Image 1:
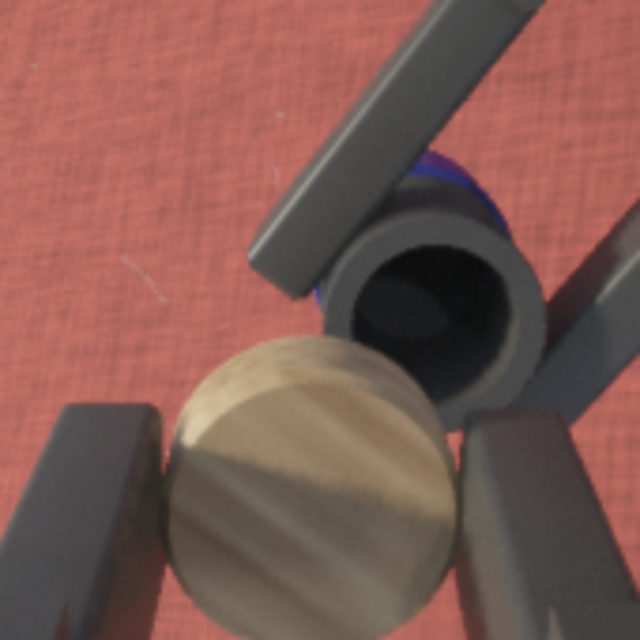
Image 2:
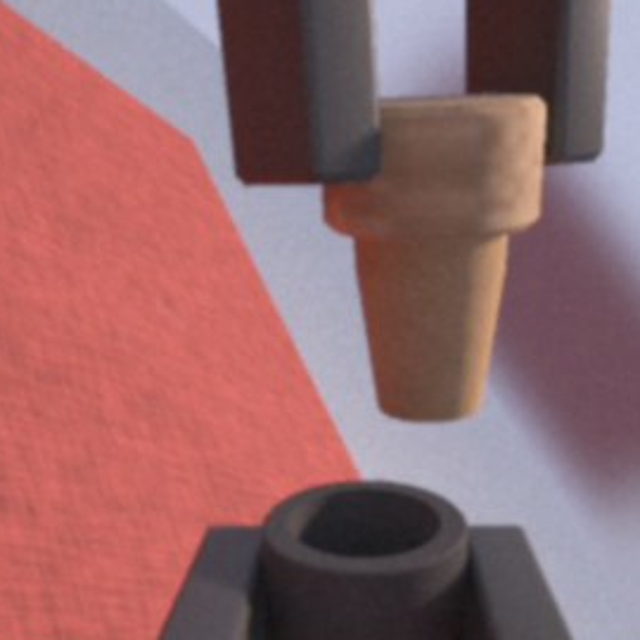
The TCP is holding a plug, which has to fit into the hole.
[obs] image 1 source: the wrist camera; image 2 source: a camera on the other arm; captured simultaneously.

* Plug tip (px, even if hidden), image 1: x=302, y=399
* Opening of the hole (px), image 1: x=434, y=328
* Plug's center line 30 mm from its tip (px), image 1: x=309, y=485
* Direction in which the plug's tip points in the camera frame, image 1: [-0.03, -0.32, 0.95]
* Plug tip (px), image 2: x=428, y=404
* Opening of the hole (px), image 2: x=364, y=520
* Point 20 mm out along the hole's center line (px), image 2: x=364, y=380
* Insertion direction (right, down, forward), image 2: [0.00, 0.88, 0.48]
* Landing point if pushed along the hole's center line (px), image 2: x=426, y=476
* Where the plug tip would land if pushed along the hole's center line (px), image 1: x=303, y=373
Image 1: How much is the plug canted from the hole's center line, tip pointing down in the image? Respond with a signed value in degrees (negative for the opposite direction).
0
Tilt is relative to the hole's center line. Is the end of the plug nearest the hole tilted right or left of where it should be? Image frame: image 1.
left
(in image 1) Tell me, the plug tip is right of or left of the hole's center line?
Left
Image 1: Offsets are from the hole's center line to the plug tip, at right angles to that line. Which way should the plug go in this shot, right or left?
It should go right.
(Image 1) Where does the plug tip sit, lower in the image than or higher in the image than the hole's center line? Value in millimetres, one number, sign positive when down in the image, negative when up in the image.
+5.9
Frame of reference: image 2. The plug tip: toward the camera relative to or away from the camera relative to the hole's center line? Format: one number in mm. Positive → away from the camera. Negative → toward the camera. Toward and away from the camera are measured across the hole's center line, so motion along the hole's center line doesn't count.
+15.1
